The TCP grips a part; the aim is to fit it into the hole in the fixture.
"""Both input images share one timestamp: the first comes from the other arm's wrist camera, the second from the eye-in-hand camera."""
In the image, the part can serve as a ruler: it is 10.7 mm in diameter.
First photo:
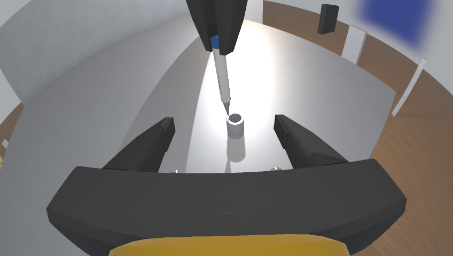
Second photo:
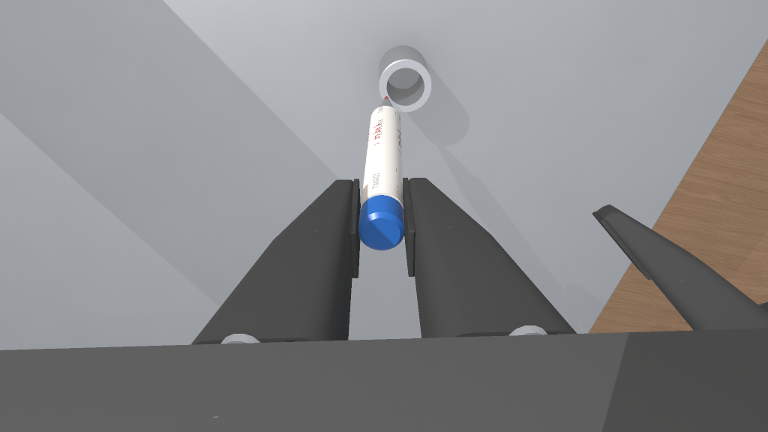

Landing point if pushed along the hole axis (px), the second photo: (386, 95)
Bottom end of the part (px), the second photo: (386, 97)

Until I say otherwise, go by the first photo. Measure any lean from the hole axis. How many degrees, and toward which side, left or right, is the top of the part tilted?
2 degrees, left

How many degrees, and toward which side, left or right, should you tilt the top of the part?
2 degrees, right
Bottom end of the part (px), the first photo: (228, 115)
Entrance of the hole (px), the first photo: (235, 117)
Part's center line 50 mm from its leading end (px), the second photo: (384, 149)
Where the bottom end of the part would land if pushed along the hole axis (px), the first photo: (228, 116)

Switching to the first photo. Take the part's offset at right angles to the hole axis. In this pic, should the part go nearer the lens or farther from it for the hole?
Nearer

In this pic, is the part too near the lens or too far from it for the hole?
Too far
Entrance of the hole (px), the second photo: (405, 87)
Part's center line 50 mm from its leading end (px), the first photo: (223, 80)
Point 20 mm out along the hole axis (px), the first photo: (234, 105)
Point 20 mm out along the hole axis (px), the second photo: (408, 102)

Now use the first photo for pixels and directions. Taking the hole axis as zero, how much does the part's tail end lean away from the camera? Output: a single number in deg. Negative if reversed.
0
